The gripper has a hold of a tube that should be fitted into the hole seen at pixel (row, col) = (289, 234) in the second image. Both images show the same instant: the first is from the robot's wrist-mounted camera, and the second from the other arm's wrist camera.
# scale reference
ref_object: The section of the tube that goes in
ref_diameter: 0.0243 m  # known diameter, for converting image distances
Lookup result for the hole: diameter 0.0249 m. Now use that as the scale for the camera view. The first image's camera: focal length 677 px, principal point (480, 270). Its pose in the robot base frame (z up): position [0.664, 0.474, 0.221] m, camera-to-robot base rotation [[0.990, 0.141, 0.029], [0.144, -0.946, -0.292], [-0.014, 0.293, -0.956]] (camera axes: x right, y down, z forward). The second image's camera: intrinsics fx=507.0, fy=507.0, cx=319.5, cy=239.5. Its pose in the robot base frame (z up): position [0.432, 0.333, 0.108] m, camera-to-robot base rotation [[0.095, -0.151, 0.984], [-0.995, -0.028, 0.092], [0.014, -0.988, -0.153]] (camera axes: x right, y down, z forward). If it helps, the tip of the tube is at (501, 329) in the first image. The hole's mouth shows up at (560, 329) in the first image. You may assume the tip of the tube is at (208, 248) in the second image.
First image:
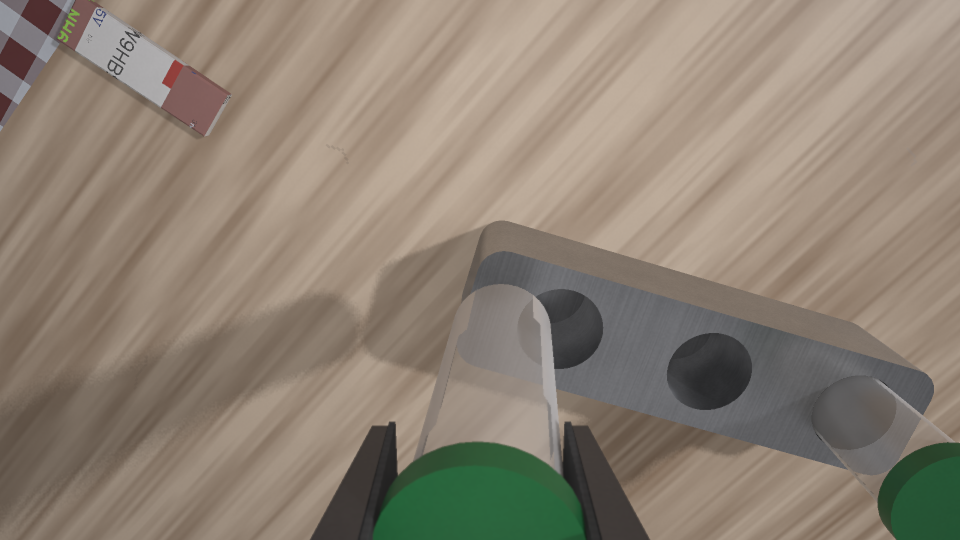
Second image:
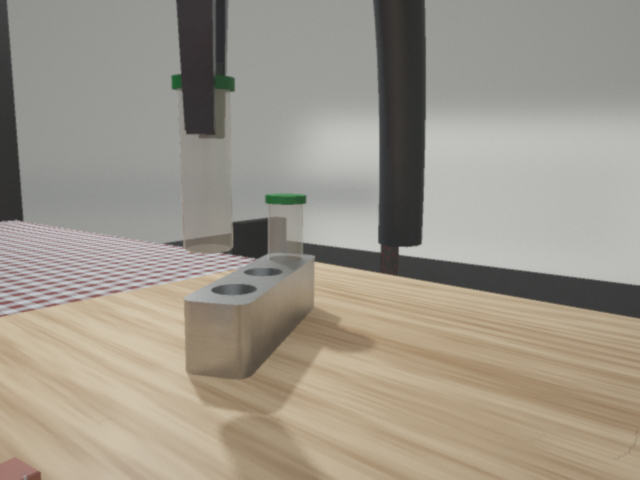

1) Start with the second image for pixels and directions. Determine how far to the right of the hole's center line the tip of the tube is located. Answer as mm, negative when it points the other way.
-13
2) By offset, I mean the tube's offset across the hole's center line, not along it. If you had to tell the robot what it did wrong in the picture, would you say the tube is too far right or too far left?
I'd say it's too far left.
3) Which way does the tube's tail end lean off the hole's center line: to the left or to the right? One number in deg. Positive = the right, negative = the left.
0
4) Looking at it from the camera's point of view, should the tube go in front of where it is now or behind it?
behind
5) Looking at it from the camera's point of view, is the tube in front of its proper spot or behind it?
front
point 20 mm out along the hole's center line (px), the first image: (567, 358)
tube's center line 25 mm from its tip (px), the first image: (497, 372)
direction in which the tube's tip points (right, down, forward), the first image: [0.07, -0.29, 0.95]
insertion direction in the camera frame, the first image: [0.01, -0.29, 0.96]
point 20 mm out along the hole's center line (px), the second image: (233, 253)
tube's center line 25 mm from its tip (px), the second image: (207, 199)
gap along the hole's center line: 25 mm
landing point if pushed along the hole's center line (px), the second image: (209, 297)
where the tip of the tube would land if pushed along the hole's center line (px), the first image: (500, 295)
